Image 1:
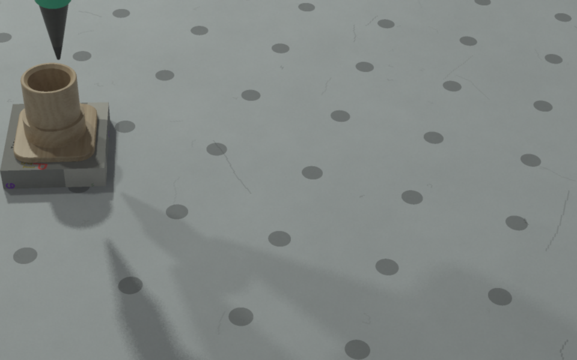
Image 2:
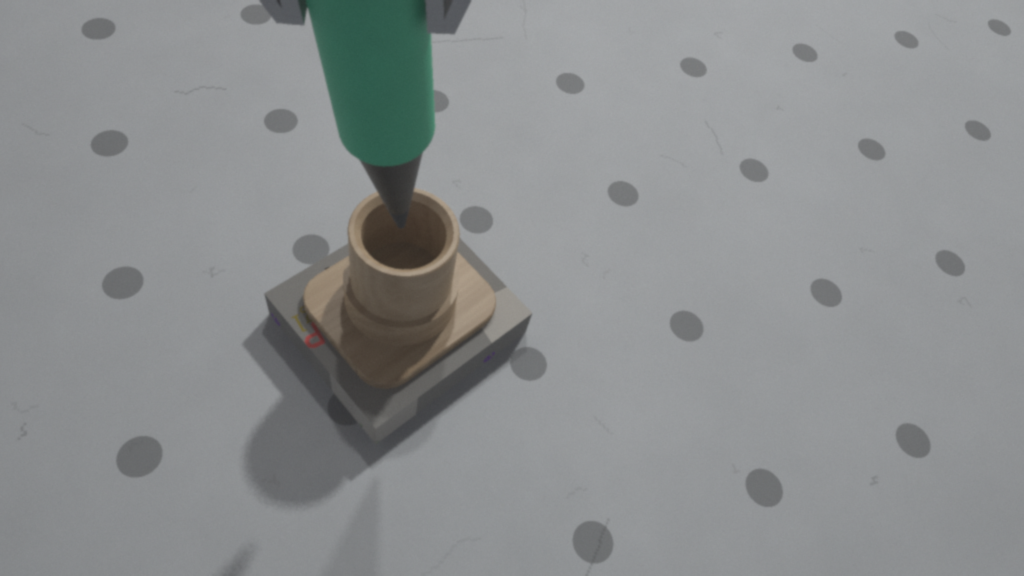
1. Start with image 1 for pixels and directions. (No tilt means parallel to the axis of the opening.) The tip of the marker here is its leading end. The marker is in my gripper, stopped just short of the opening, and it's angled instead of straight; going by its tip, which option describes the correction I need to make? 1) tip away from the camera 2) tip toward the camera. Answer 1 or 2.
2
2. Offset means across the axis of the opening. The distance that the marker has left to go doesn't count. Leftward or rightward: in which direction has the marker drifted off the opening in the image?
Rightward
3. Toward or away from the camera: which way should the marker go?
Away from the camera
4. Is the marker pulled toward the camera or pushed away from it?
pulled
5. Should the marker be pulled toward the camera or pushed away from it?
pushed
